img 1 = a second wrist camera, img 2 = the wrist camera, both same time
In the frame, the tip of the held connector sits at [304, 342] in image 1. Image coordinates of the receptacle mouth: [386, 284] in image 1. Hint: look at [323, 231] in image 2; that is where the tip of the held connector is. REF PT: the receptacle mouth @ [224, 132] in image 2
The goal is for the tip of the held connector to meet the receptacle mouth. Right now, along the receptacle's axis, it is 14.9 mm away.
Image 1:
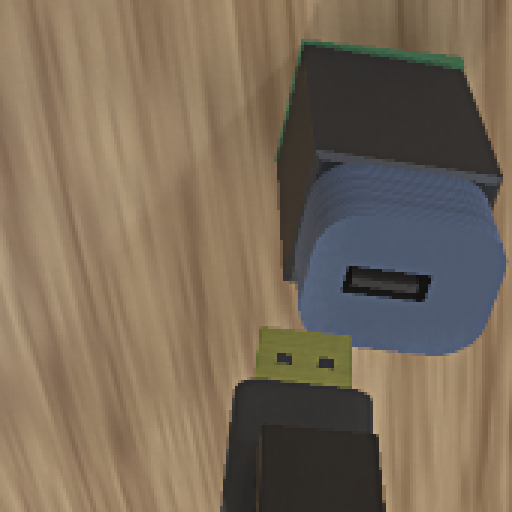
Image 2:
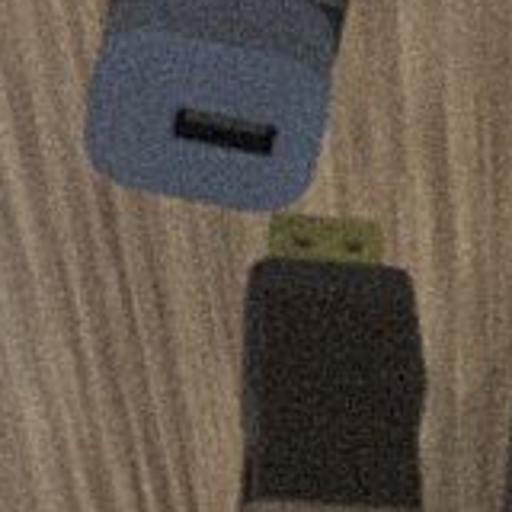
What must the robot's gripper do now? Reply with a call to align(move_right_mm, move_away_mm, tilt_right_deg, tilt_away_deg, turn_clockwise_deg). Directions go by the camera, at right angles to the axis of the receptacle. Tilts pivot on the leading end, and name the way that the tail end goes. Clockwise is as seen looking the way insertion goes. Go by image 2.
align(-12.6, -0.8, -4, 5, 4)
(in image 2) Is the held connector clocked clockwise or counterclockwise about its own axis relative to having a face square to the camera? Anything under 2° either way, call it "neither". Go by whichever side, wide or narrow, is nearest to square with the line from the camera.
Clockwise
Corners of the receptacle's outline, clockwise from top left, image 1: [348, 265], [432, 276], [424, 302], [341, 292]
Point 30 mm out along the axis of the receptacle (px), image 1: [412, 429]
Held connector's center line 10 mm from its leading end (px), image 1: [301, 398]
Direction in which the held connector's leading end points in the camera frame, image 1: [0.03, -0.52, 0.85]
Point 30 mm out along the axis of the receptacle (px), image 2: [193, 305]
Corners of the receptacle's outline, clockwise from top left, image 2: [175, 105], [278, 126], [271, 158], [170, 137]
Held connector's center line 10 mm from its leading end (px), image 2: [326, 286]
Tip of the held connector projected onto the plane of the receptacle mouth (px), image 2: [329, 150]
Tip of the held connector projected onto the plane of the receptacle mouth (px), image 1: [299, 275]
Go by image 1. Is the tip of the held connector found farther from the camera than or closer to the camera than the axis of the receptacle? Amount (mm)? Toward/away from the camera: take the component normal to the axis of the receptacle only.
3.6 mm closer
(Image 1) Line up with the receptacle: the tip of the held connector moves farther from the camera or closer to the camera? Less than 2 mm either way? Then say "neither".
Farther
